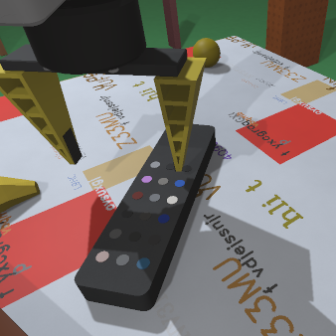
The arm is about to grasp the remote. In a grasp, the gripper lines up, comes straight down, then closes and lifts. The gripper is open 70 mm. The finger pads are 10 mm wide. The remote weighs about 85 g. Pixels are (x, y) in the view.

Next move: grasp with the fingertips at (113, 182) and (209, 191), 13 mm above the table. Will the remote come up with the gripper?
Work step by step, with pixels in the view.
Way in: clear.
The fingers overlap it by 4 mm from their tips.
Width at the pads: 41 mm
Once gripped, the pads press on it head-on.
Weight: about 85 g
Center of mass: (163, 193), 3 mm horizontally from the middle of where it's gripped
The pads can hold that.
Answer: Yes
